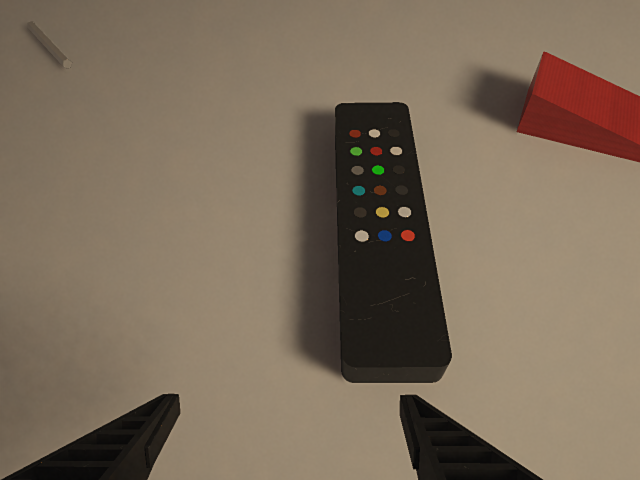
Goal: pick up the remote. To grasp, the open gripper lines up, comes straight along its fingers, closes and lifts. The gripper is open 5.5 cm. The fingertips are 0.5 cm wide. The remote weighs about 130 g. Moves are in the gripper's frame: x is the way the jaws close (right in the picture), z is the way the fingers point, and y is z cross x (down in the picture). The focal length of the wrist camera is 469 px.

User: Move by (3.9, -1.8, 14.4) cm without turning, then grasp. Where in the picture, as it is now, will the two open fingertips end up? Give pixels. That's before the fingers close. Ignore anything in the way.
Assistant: (331, 222) and (433, 221)

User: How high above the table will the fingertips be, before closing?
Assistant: 1.7 cm

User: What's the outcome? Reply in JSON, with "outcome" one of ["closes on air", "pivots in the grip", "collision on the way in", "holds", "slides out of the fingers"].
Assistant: {"outcome": "holds"}

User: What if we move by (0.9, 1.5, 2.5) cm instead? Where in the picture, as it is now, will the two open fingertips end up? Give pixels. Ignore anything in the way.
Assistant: (237, 401) and (415, 401)

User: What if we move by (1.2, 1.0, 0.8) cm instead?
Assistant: (234, 417) and (436, 418)

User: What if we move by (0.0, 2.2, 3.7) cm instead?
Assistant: (218, 398) and (381, 399)
